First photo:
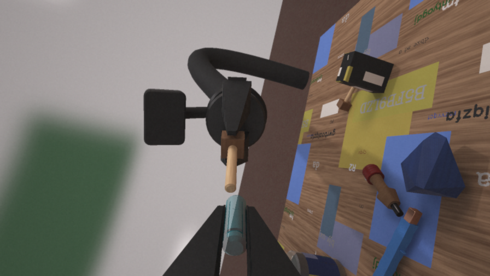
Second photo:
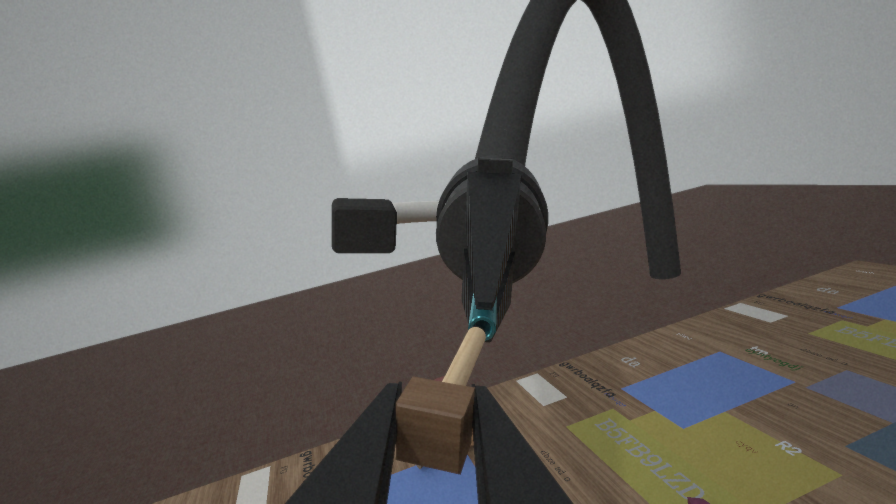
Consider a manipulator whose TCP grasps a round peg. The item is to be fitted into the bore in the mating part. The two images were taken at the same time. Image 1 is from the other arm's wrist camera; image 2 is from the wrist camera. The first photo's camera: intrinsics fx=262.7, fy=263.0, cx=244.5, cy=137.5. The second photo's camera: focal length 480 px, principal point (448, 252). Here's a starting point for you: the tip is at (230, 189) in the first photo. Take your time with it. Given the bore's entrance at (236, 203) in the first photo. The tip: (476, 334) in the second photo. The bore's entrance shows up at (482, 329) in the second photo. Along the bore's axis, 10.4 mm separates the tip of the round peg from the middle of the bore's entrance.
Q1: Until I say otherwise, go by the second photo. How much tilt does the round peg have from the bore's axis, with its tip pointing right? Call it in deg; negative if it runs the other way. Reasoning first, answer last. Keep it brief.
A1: Tip at (476, 334)
50 mm back along its center line: (431, 433)
If it were straight, that would be at (465, 440)
The difference has a component of 35.4 px left
At about 4.55 px/mm, that's 35.4 / 4.55 = 7.8 mm
Its back end leans asin(7.8 / 50) = 9° that way, so its tip points right
Answer: 9
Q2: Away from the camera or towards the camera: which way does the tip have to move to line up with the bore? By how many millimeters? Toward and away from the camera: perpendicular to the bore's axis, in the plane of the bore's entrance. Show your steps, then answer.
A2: The second photo: tip at (476, 334), bore at (482, 329)
The first photo: tip at (230, 189), bore at (236, 203)
Let g be the gap along the axis, d the offset away from the second photo's camera, and s the offset to the right in the second photo
s ≈ -1.5 mm
In the second photo it looks 1.8 mm out along the axis: 0.45 g + 0.89 d + 0.01 s = 1.8
In the first photo it looks 6.9 mm out along the axis: 0.54 g + 0.02 d - 0.84 s = 6.9
Solving: g = 10.6 mm, d = -3.3 mm
Answer: 3.3 mm away
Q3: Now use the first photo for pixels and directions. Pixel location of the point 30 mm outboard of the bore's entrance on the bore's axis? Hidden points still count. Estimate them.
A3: (237, 174)
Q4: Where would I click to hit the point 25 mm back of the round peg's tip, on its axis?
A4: (231, 162)
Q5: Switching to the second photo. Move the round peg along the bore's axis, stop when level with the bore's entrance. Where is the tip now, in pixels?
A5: (478, 320)
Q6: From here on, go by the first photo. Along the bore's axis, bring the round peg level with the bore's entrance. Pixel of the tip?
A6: (229, 200)
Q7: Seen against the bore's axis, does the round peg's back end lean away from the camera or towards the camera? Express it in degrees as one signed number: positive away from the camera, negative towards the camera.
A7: -9
